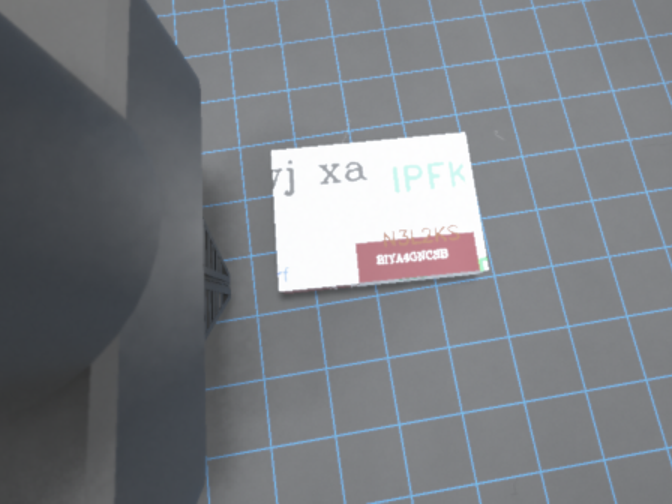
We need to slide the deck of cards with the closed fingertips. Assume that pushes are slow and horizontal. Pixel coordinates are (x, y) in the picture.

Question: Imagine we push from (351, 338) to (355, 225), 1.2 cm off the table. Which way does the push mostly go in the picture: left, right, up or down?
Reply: up

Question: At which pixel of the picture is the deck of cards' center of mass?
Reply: (375, 213)

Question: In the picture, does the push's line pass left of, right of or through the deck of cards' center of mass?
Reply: Left of it

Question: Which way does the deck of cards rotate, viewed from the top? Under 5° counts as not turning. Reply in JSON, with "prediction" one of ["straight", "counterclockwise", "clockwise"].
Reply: {"prediction": "clockwise"}
